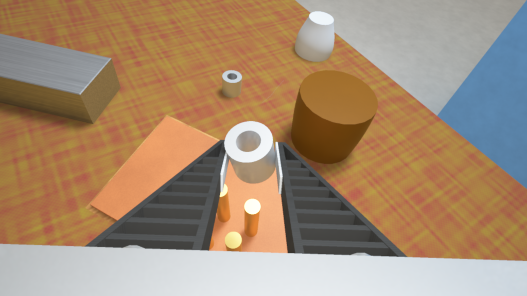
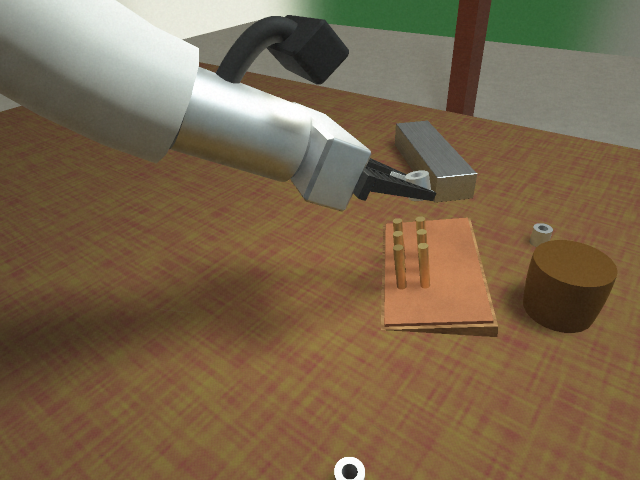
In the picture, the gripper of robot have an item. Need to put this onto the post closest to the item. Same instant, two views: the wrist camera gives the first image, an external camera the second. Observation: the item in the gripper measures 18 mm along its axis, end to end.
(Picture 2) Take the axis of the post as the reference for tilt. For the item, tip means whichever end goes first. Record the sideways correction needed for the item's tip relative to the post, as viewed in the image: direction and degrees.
Left, 5°

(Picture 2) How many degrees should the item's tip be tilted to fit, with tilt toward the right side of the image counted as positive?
-5°

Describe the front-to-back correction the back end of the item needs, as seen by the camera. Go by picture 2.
Leaning toward the camera
